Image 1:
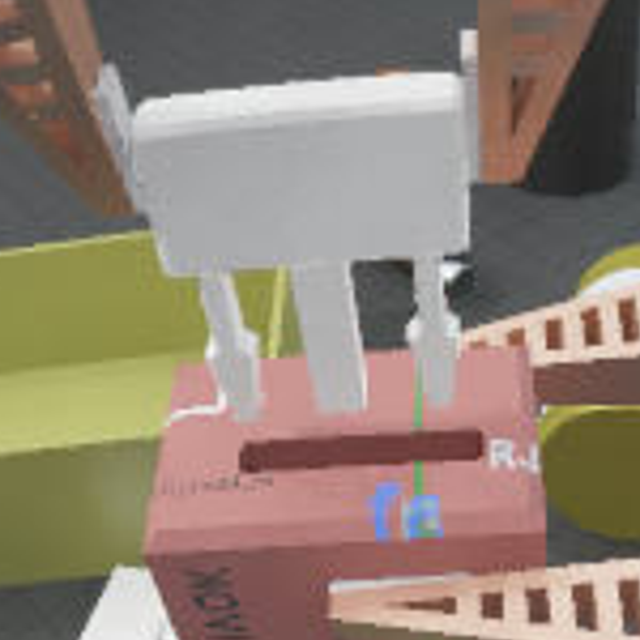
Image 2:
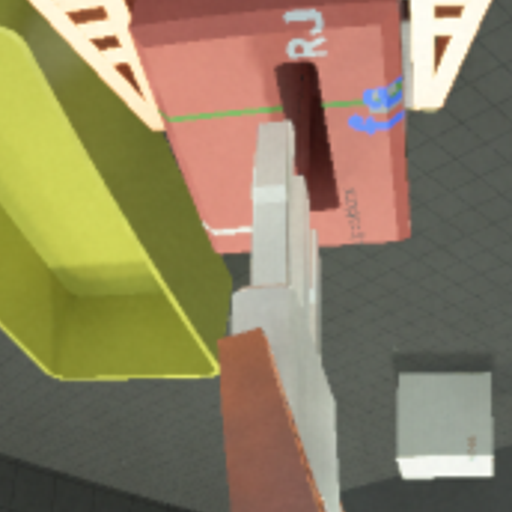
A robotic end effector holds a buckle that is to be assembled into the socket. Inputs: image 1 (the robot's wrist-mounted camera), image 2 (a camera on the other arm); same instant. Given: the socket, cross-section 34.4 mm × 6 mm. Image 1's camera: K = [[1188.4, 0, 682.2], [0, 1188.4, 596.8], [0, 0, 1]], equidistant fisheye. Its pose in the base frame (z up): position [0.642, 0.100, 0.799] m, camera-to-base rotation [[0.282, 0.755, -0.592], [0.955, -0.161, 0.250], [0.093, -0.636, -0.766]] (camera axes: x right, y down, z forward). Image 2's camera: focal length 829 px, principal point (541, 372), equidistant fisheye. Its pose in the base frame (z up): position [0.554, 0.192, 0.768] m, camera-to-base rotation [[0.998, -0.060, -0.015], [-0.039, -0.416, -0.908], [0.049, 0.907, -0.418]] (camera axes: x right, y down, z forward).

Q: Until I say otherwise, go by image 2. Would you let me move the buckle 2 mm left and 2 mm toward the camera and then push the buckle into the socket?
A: Not yet. That move goes the wrong way. Shift the buckle 2 mm right and 2 mm toward the camera. Then guide it straight in.
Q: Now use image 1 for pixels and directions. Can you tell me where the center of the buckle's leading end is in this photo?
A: (343, 402)
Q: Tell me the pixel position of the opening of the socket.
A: (360, 450)
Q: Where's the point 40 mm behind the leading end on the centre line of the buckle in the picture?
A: (302, 159)
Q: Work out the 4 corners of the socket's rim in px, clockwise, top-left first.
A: (241, 442), (482, 428), (484, 460), (237, 473)
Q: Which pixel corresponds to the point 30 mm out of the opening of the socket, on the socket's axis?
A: (338, 281)
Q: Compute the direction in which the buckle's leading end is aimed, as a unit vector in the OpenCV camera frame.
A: [-0.08, 0.56, 0.82]
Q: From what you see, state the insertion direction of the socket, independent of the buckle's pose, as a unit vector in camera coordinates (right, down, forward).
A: [-0.11, 0.58, 0.80]
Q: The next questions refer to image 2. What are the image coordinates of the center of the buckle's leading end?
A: (290, 187)
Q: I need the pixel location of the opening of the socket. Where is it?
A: (310, 143)
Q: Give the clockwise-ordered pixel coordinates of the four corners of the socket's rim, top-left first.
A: (272, 64), (316, 60), (341, 209), (306, 211)
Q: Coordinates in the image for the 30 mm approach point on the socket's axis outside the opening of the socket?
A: (302, 317)
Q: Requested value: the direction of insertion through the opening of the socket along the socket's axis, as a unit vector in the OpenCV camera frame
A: [-0.12, -0.90, 0.41]
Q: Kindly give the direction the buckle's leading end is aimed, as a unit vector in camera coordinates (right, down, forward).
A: [-0.14, -0.91, 0.38]
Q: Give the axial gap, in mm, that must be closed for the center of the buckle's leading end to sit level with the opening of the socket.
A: 7 mm
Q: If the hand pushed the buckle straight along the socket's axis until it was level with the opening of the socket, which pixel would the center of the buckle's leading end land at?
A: (293, 152)
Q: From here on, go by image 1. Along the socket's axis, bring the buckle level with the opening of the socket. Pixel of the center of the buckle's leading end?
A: (348, 436)
